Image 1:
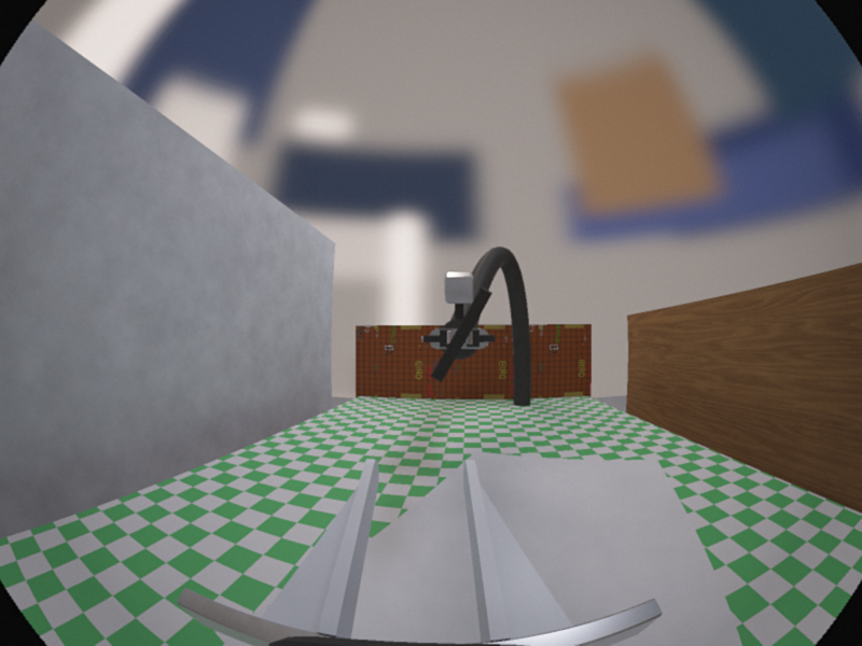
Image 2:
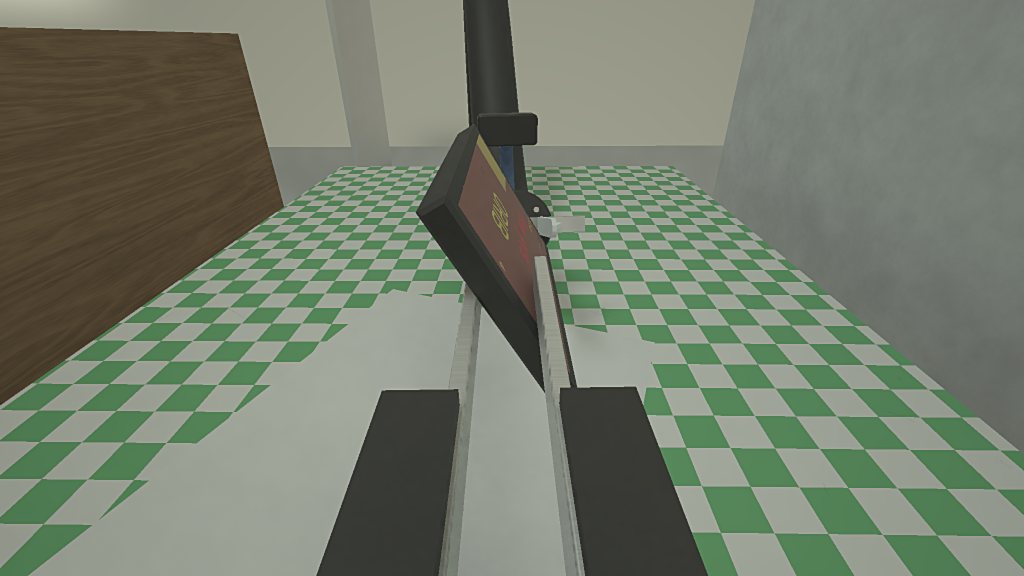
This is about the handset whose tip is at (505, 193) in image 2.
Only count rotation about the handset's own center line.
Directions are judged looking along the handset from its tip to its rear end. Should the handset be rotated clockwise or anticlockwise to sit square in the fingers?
anticlockwise
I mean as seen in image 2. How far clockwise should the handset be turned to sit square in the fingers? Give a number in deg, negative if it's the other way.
+29.8
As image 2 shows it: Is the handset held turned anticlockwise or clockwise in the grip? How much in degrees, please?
29.8° anticlockwise
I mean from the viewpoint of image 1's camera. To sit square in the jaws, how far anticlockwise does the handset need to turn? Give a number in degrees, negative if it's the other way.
+29.8
